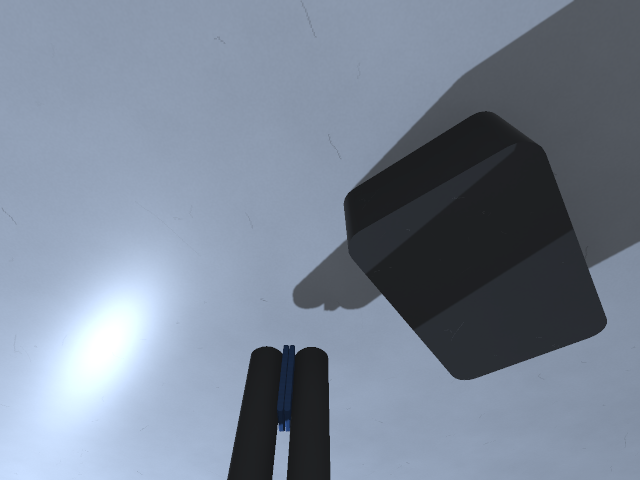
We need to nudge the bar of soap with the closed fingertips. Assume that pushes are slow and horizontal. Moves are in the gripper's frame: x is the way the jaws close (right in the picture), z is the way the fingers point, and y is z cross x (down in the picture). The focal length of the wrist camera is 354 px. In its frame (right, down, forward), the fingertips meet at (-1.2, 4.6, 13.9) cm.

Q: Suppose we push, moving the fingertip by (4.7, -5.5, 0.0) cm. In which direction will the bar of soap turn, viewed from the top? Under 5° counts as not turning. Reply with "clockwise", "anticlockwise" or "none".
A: clockwise
